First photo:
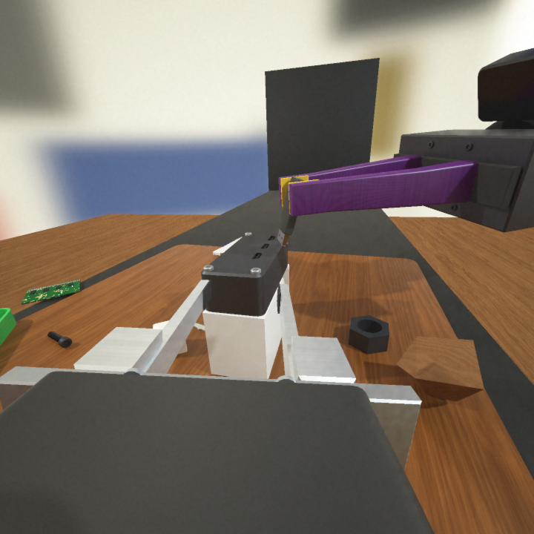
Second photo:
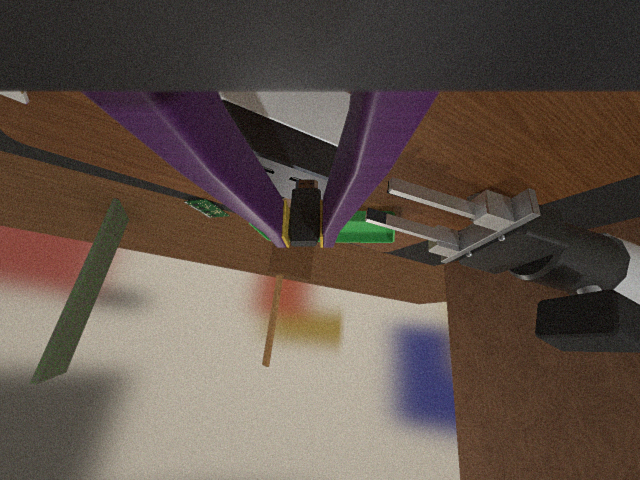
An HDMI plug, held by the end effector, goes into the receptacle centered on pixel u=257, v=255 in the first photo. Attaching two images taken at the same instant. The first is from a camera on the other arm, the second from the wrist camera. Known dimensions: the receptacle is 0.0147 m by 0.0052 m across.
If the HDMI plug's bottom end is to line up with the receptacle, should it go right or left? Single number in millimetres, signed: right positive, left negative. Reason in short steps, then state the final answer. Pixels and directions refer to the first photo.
Leading end at (282, 242), receptacle at (257, 255)
Gap along the axis ≈ 11.2 mm
Pushed straight in, it lands at (282, 256)
Its miss has a component of 25.0 px right
Scale that way ≈ 1.3 px/mm
Offset = 25.0 / 1.3 = 19.2 mm
Answer: -19.2
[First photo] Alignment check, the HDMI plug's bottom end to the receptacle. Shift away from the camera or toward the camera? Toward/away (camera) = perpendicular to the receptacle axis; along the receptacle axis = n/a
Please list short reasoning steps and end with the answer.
The first photo: leading end at (282, 242), receptacle at (257, 255)
The second photo: leading end at (307, 181), receptacle at (299, 180)
Let g be the gap along the axis, d the offset away from the first photo's camera, and s the offset to the right in the first photo
s ≈ 19.2 mm
In the first photo it looks 9.1 mm out along the axis: 0.95 g + 0.33 d - 0.02 s = 9.1
In the second photo it looks 4.7 mm across the axis (right is positive): -1.0 d + 0.05 s = 4.7
Solving: g = 11.3 mm, d = -3.7 mm
Answer: away
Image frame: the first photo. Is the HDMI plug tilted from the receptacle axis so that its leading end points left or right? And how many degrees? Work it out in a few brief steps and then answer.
Leading end at (282, 242)
30 mm back along its center line: (292, 202)
If it were straight, that would be at (281, 201)
The difference has a component of 10.4 px right
At about 1.42 px/mm, that's 10.4 / 1.42 = 7.3 mm
Its back end leans asin(7.3 / 30) = 14° that way, so its leading end points left
Answer: left, 14°
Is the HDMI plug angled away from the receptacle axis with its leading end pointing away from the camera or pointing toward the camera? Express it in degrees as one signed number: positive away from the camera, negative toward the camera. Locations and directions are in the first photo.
2
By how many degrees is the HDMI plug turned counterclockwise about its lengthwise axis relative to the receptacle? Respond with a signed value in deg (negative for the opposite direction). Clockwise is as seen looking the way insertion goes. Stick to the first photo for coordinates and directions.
27
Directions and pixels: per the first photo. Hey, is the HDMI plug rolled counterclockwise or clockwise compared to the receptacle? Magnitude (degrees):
counterclockwise, 27°
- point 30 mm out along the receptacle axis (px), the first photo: (255, 217)
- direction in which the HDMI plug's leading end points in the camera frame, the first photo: [-0.21, 0.89, 0.40]
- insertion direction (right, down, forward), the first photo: [0.04, 0.93, 0.37]
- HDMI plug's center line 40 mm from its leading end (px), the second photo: (304, 233)
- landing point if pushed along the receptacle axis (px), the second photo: (309, 166)
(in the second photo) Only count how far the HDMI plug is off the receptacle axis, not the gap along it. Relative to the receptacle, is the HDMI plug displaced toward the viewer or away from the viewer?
Toward the viewer
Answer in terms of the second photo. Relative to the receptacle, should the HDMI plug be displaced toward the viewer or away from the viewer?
Away from the viewer
